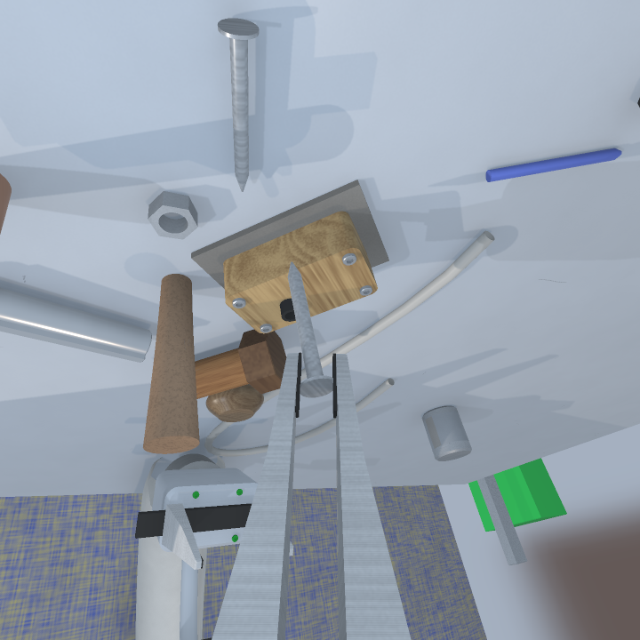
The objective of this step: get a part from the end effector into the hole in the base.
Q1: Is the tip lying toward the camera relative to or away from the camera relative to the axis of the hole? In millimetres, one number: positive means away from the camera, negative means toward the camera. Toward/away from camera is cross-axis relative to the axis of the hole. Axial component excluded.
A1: -35.8
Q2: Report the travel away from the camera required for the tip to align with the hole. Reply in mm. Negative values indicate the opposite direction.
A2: 35.8
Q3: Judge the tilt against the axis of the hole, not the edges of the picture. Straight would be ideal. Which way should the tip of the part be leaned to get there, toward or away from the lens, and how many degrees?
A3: Toward the lens, 5°
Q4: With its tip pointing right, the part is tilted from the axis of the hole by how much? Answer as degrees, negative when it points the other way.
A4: -1
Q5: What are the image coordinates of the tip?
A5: [291, 262]
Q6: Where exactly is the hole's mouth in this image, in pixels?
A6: [291, 315]
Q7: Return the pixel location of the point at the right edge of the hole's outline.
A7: [298, 314]
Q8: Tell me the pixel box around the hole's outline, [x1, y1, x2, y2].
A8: [284, 311, 298, 319]
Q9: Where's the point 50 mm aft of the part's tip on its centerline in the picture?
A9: [314, 374]
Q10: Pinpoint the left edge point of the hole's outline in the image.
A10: [284, 316]
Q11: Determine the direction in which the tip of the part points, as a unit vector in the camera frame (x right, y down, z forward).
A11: [-0.19, -0.76, 0.62]
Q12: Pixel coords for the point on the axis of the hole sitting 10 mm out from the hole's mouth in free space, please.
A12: [294, 334]
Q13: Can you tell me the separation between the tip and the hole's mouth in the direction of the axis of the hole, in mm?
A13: 0.2 mm
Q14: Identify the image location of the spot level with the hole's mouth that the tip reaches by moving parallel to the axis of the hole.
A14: [291, 262]
